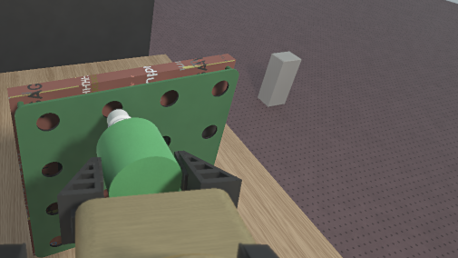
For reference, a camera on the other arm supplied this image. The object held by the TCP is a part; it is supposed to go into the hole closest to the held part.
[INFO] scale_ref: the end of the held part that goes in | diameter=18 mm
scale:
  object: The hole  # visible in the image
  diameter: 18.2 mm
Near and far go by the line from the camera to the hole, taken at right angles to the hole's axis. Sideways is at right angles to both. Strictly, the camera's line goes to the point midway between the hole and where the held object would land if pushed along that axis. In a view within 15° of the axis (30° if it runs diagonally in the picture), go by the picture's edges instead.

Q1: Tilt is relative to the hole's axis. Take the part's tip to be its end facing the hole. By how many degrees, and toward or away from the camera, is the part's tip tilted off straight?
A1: 7 degrees, away from the camera.
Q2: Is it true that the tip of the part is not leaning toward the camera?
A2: Yes
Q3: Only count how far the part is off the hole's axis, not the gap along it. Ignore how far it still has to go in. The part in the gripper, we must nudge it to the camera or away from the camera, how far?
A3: To the camera, 1.8 mm.
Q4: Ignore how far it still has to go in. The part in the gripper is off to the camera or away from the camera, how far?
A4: Away from the camera, 1.8 mm.
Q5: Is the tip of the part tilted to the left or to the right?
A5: The tip is tilted to the right.
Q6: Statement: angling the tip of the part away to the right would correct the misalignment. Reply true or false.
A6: false
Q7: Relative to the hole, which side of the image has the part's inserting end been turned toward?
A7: Right
